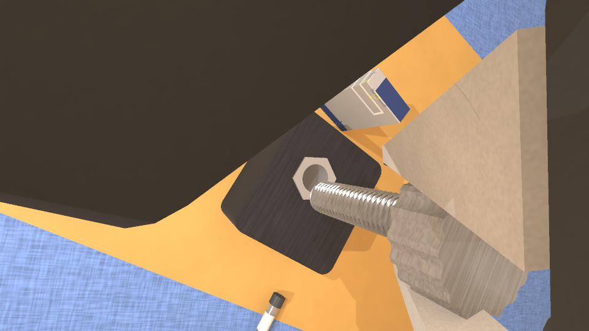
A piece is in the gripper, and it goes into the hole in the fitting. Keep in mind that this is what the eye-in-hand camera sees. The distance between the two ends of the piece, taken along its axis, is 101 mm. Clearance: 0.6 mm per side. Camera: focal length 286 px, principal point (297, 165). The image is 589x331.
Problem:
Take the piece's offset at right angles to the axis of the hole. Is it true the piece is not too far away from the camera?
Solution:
Yes
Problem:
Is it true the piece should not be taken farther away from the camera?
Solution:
No
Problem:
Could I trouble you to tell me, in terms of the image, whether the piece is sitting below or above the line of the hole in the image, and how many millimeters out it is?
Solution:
Below, 10.8 mm
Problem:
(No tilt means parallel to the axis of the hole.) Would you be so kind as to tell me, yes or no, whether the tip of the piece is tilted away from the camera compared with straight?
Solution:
No
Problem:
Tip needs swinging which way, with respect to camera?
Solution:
Away from the camera.
